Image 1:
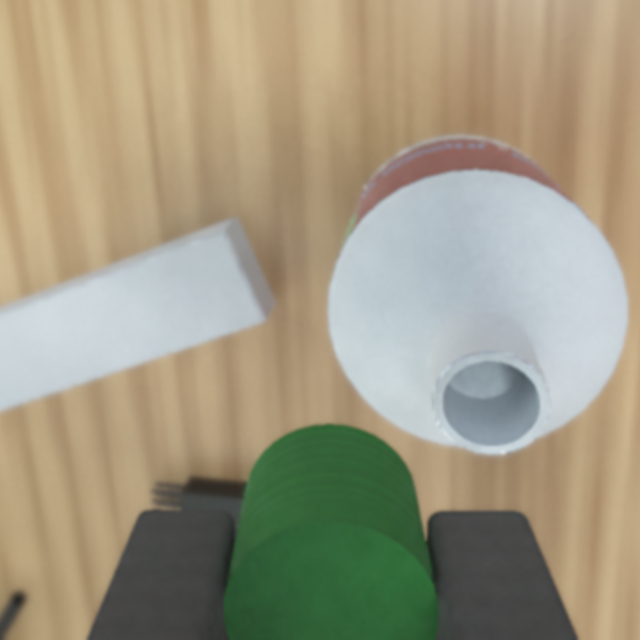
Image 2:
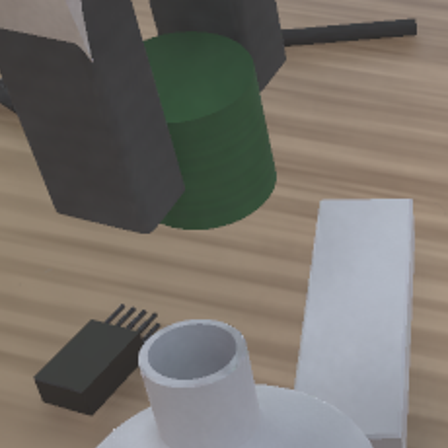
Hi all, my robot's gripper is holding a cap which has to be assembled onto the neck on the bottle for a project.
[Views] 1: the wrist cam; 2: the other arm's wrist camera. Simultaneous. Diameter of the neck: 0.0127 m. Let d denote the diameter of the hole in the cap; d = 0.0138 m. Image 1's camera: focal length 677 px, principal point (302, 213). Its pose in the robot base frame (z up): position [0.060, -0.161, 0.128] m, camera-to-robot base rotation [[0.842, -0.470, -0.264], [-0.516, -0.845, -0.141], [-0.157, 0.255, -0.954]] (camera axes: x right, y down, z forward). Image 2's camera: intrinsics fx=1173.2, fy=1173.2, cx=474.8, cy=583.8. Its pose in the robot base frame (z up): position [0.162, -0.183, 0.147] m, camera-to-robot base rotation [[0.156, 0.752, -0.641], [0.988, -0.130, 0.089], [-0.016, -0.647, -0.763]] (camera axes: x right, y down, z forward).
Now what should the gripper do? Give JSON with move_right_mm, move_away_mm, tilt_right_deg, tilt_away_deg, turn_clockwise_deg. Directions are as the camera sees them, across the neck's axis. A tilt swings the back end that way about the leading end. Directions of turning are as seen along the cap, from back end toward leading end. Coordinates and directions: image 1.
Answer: {"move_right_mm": 16.4, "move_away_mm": -4.5, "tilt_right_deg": -7, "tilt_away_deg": 1, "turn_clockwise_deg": 0}
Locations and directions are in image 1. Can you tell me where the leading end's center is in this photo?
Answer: (330, 498)
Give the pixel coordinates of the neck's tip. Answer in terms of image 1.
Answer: (490, 404)
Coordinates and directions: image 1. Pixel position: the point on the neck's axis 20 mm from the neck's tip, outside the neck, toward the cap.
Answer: (517, 534)
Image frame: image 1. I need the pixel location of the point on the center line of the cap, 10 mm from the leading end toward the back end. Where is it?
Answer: (330, 574)
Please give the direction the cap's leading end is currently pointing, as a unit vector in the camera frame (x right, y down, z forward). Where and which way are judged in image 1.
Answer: [0.04, -0.23, 0.97]
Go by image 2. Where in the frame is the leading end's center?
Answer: (206, 184)
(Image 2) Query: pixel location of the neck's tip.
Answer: (192, 351)
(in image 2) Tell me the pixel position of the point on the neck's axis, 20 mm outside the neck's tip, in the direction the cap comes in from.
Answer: (153, 198)
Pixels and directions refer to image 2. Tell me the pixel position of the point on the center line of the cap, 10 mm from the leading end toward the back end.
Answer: (186, 110)
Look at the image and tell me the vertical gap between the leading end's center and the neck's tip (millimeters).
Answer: 11 mm
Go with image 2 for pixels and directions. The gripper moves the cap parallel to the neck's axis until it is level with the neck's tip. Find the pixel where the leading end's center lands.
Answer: (223, 266)
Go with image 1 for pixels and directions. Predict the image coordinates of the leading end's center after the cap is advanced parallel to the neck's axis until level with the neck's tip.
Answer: (342, 433)
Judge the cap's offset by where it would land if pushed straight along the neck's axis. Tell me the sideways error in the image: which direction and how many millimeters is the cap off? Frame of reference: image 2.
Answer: Right, 6 mm
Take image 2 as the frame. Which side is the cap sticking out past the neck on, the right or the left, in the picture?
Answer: right
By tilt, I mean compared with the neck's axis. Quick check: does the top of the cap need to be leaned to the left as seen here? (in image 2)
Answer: No.
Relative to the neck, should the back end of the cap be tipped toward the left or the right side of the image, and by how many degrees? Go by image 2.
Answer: Toward the right side, 3 degrees
